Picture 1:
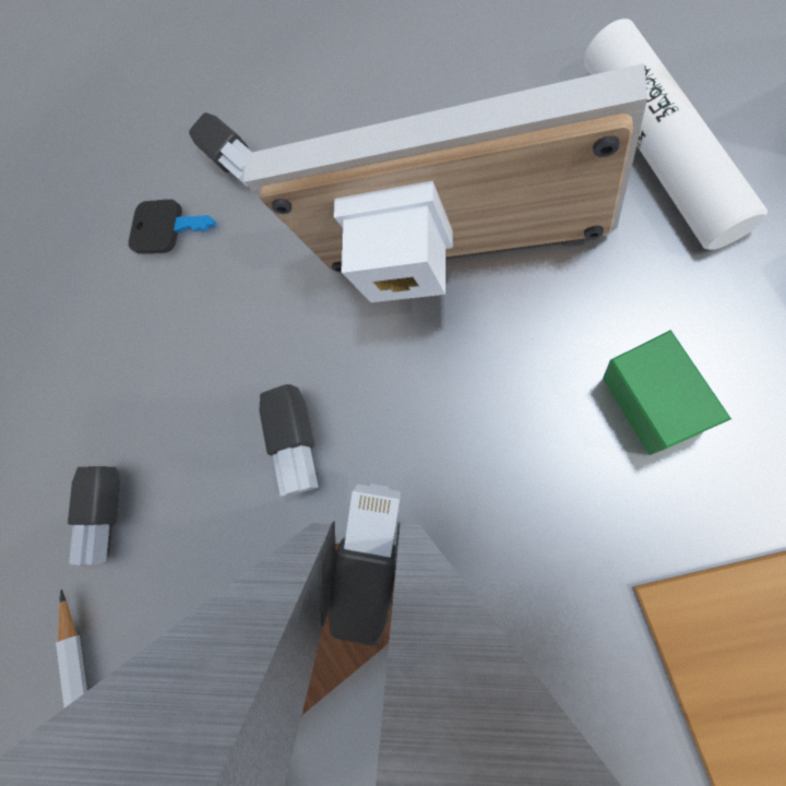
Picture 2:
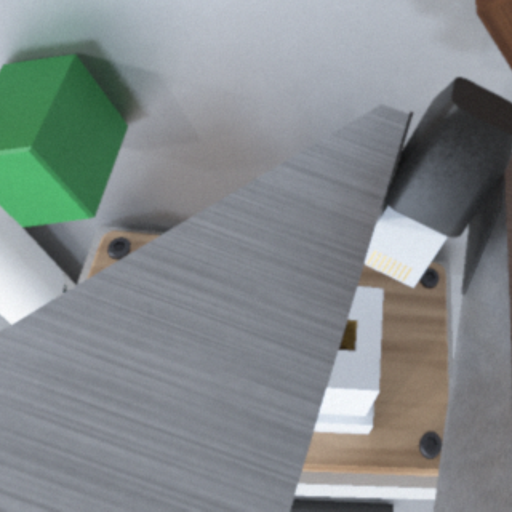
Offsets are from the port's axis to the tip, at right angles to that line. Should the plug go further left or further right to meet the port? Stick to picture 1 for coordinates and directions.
right
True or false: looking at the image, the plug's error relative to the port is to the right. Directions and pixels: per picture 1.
False
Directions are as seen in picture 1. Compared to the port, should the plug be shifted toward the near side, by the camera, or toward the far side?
Toward the far side, 10.5 mm.
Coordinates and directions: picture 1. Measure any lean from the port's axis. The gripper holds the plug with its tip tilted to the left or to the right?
The tip is tilted to the right.
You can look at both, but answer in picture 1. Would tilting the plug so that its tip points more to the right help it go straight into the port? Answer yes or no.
no
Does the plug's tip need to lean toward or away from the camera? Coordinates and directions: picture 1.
It needs to lean away from the camera.
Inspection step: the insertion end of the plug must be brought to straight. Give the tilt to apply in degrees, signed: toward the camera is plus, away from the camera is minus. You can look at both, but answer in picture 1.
-18.4°
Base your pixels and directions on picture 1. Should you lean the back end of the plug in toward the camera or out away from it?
toward
